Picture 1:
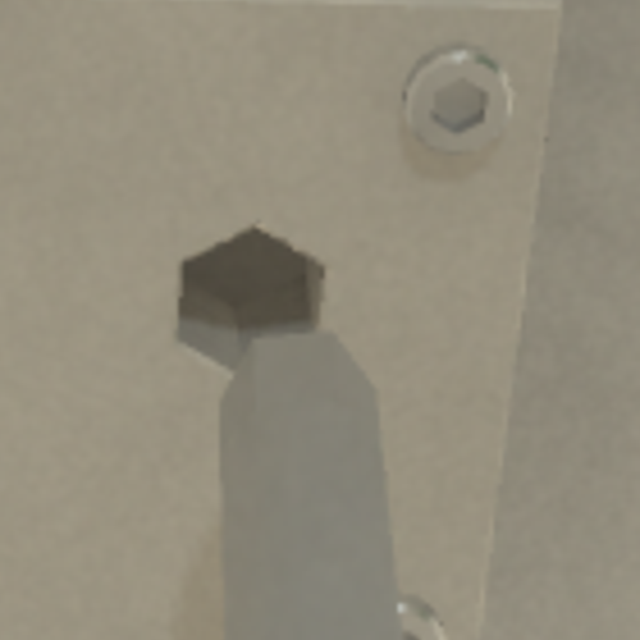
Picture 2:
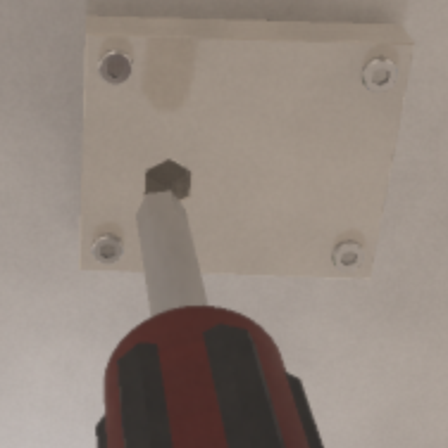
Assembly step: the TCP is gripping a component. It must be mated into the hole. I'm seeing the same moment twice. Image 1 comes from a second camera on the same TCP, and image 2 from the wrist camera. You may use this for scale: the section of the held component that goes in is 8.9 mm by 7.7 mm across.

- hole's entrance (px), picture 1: (250, 306)
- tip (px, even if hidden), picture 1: (296, 392)
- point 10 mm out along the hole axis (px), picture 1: (260, 378)
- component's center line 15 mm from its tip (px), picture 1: (304, 513)
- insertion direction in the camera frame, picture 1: [0.03, -0.57, 0.82]
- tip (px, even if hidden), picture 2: (160, 210)
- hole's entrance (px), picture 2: (167, 183)
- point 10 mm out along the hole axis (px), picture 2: (170, 205)
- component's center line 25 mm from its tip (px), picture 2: (172, 275)
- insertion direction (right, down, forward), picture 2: [0.03, -0.55, 0.84]
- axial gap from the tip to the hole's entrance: 12.1 mm
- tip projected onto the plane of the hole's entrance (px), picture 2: (157, 184)
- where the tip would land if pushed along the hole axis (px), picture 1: (282, 304)
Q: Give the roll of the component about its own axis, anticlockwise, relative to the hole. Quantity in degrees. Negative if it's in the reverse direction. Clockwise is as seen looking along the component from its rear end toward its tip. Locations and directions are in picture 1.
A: -21
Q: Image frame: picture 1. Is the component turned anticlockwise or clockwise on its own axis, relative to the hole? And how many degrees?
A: clockwise, 21°
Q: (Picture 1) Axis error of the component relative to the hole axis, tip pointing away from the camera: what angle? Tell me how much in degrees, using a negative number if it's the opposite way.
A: 1
